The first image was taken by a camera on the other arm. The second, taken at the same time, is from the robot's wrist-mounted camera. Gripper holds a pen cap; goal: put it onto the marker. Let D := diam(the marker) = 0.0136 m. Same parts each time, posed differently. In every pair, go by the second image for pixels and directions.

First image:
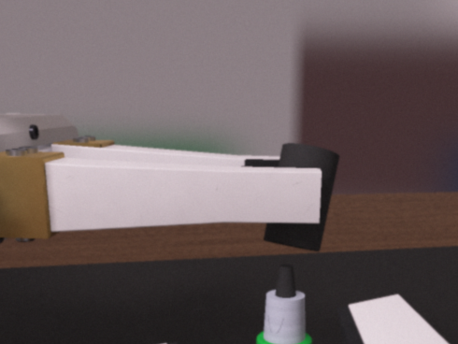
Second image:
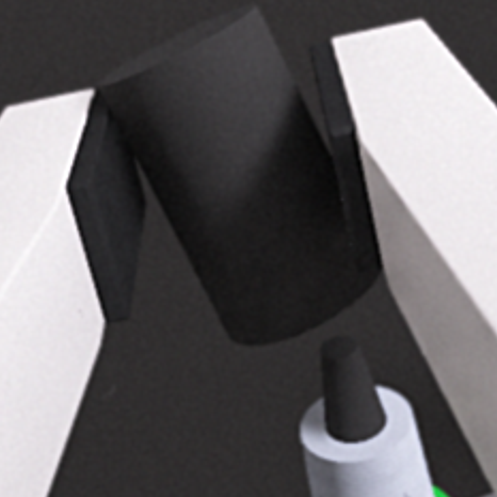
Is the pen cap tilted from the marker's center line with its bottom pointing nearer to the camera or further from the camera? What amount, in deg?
Nearer, 11 degrees
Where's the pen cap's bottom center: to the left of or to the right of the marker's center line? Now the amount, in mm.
Left, 2.2 mm
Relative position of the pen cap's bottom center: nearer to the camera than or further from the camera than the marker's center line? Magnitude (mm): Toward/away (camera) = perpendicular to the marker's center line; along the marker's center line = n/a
Further, 1.4 mm
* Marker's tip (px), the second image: (339, 347)
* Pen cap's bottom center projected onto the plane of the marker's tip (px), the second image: (316, 343)

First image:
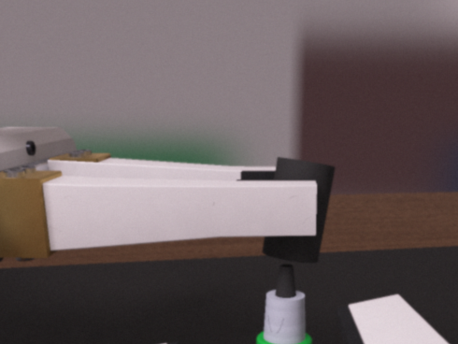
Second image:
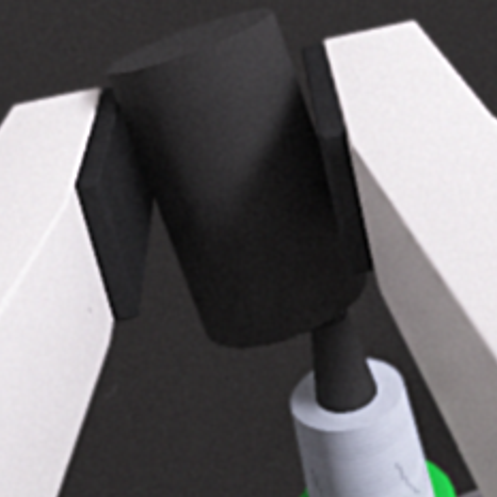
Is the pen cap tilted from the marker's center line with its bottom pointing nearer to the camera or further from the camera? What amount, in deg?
Nearer, 9 degrees
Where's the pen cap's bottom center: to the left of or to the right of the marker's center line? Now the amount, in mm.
Left, 3.9 mm
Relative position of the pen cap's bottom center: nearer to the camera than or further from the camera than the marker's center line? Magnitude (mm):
Further, 1.3 mm
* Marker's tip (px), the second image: (328, 316)
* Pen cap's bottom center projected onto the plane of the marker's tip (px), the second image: (290, 318)

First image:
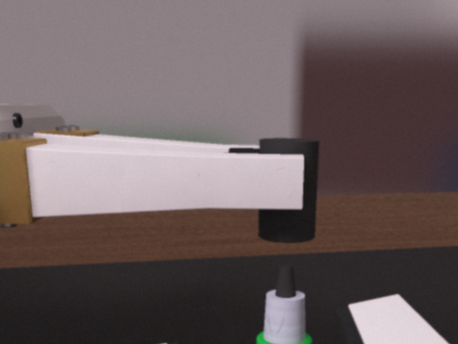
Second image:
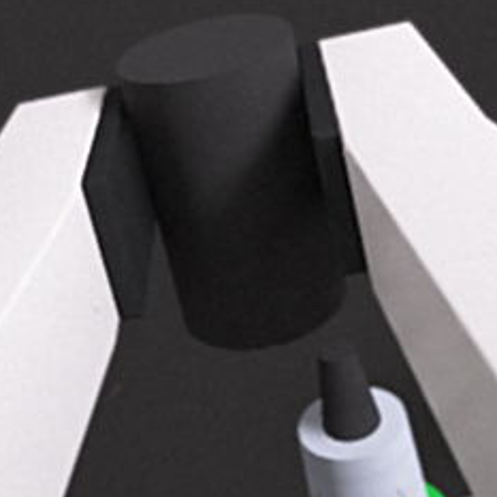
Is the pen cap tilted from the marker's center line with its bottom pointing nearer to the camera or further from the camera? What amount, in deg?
0 degrees
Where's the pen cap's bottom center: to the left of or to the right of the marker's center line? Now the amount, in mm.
Left, 6.3 mm
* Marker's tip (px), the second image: (335, 350)
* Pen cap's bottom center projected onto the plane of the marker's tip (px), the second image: (280, 362)

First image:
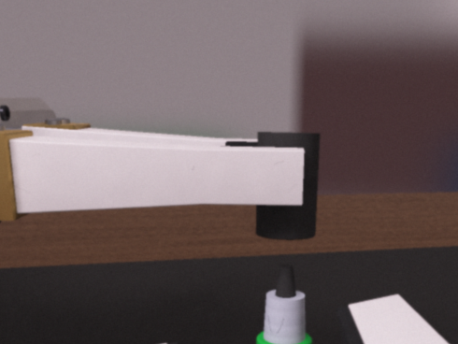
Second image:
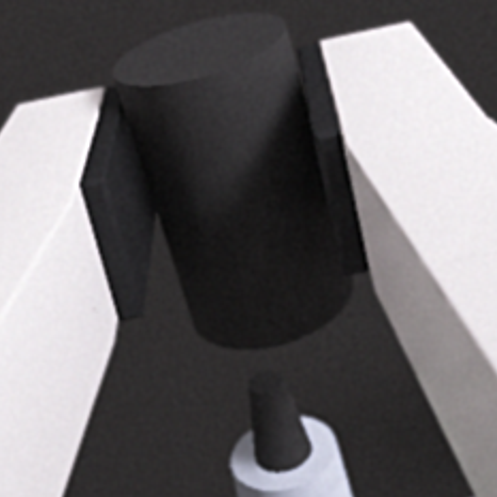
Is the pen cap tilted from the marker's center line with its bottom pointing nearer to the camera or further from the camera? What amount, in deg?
0 degrees
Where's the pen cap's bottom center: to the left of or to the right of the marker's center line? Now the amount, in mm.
Right, 2.9 mm
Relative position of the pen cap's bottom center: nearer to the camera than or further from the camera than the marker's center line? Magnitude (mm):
Nearer, 0.9 mm
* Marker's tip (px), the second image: (265, 381)
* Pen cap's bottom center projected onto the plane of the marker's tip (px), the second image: (292, 380)

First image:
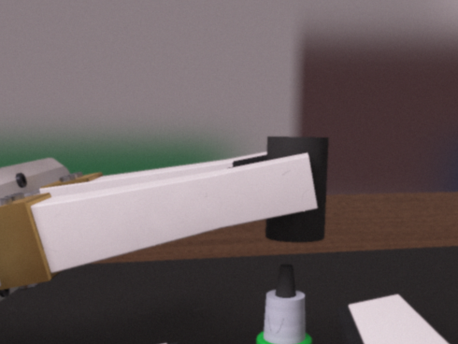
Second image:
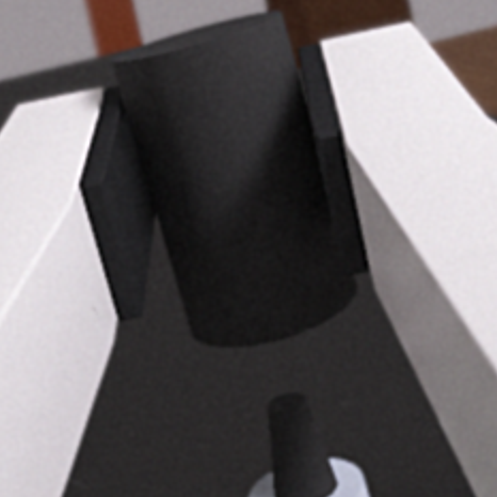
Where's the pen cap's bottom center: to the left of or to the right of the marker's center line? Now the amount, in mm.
Right, 0.8 mm
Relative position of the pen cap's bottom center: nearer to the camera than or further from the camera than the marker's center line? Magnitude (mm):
Further, 2.3 mm
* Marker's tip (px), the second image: (286, 401)
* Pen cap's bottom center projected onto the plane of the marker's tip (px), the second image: (292, 391)

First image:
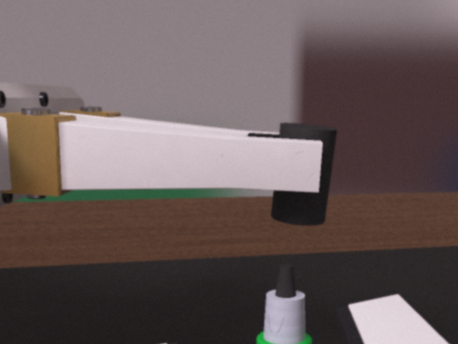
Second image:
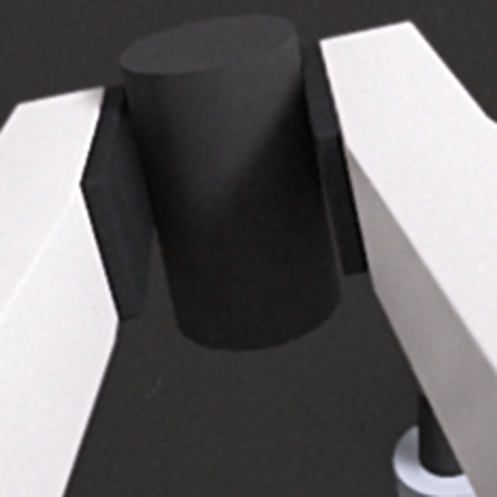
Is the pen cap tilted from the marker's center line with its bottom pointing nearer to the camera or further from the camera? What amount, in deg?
Nearer, 5 degrees
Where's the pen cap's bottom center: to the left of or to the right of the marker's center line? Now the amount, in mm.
Left, 16.8 mm
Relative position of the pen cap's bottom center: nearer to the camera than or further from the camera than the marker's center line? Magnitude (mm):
Further, 3.9 mm
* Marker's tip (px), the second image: (435, 384)
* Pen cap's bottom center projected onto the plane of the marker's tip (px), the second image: (280, 393)
